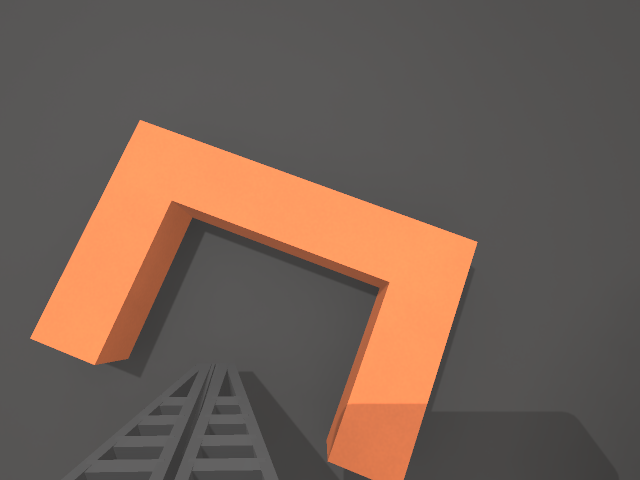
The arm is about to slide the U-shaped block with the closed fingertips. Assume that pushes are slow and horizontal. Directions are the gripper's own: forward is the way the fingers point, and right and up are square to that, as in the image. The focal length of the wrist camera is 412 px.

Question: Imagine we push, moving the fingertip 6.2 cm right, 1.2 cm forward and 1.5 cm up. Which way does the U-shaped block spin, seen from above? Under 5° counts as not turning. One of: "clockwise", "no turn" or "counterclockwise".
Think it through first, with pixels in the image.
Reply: The push goes from [218, 379] to [462, 297].
In the image, it goes mostly right.
The center of mass is at [273, 266].
The push's line passes below the center of mass.
Pushing right, below the center of mass, turns it counterclockwise.
Answer: counterclockwise

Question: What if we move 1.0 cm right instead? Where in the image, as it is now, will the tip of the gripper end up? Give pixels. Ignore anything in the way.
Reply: [260, 378]
